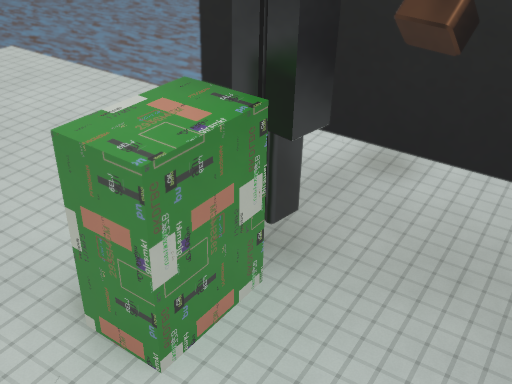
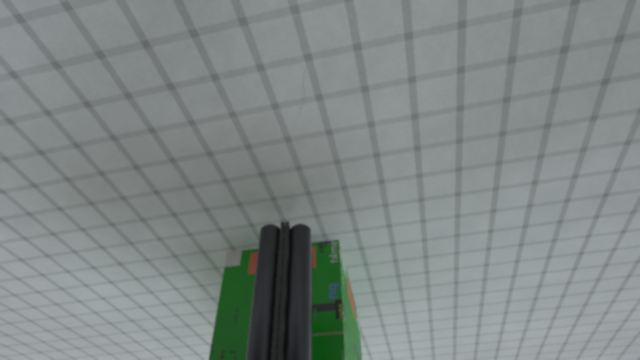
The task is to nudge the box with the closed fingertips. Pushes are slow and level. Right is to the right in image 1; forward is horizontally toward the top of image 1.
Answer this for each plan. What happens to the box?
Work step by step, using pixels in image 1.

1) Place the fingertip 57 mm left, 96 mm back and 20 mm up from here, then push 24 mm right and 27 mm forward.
Center of mass: (173, 217)
Path: (109, 322) to (191, 270)
Looking along the push, its line passes 24 mm right of the center of mass.
Pushing on the right turns it counterclockwise.
Answer: It slides, and turns counterclockwise by about 10° (seen from above).
